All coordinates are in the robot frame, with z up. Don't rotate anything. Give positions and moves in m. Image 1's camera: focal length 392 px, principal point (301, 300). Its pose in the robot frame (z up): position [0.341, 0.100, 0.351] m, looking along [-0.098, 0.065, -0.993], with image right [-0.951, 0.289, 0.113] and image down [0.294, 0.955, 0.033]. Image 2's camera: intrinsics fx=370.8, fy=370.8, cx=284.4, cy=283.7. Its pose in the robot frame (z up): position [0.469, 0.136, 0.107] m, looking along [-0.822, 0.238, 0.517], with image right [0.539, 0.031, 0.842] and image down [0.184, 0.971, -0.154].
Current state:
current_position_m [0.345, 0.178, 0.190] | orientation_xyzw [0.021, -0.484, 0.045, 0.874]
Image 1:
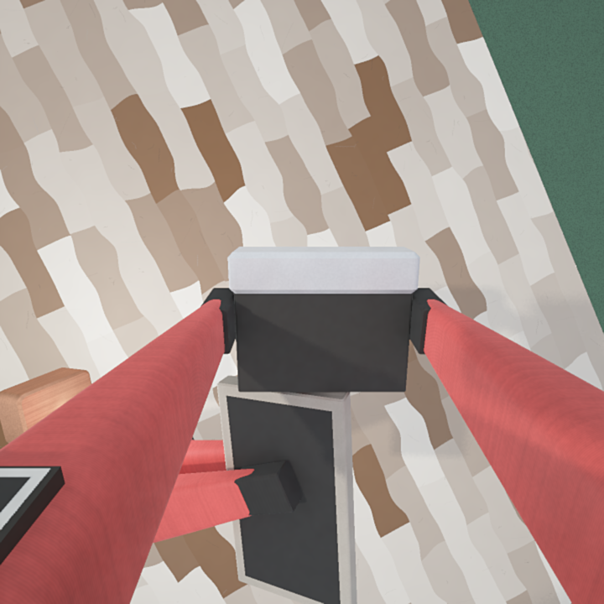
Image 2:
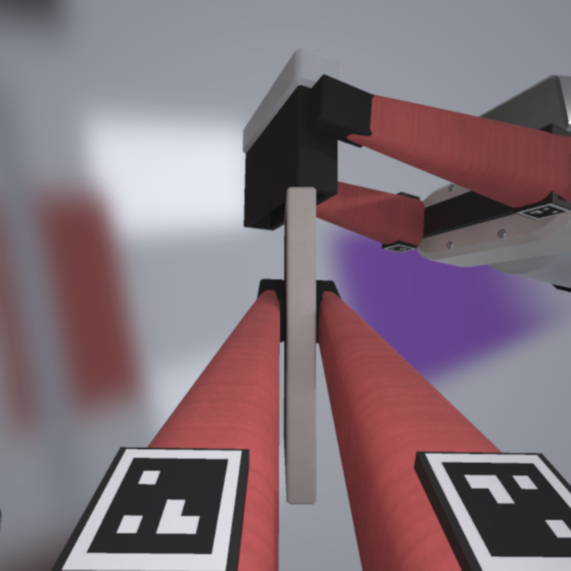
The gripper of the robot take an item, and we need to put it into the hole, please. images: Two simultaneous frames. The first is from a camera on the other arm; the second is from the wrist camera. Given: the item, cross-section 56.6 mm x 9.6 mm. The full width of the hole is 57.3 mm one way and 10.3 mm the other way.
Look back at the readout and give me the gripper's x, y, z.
[0.345, 0.178, 0.190]
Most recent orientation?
[0.021, -0.484, 0.045, 0.874]
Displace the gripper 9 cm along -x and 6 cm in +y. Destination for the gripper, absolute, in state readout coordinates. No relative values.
[0.255, 0.238, 0.190]
